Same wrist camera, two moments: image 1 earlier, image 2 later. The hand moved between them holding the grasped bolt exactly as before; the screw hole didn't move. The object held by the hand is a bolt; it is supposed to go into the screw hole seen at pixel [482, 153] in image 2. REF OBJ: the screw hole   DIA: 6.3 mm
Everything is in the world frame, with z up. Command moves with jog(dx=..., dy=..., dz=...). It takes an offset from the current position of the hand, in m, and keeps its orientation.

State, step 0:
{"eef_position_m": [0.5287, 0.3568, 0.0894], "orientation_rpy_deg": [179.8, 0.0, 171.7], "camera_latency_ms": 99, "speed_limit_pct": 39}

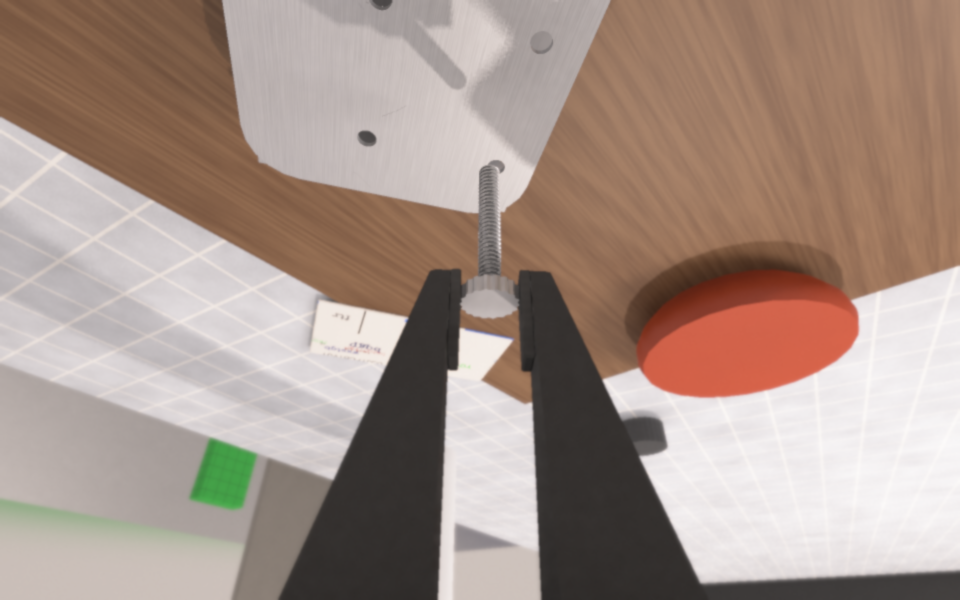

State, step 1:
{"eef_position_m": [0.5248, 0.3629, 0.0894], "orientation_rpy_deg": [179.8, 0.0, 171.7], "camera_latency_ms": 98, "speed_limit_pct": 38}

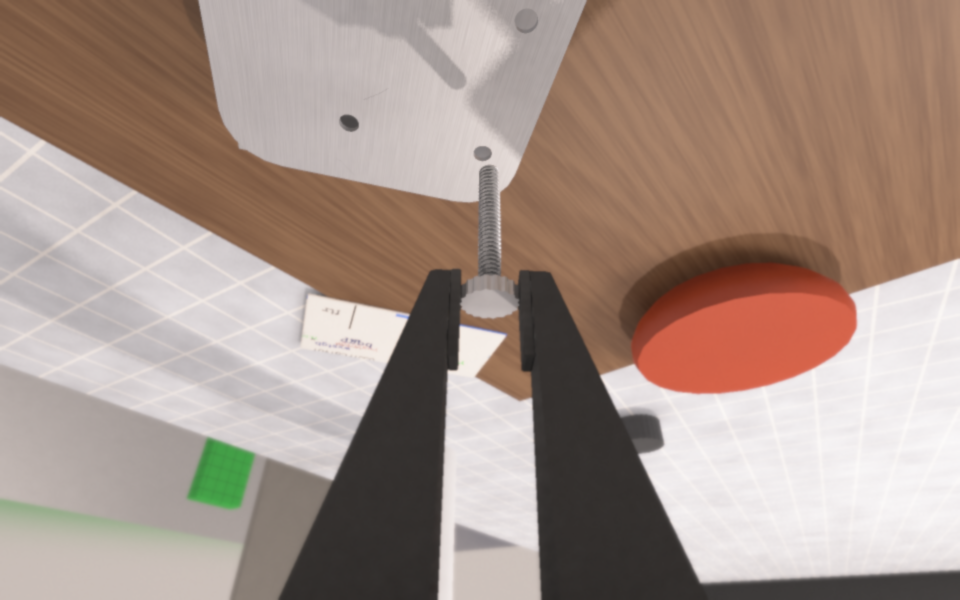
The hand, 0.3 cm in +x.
jog(dx=0.0030, dy=0.0000, dz=0.0000)

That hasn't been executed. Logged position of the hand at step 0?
[0.5287, 0.3568, 0.0894]
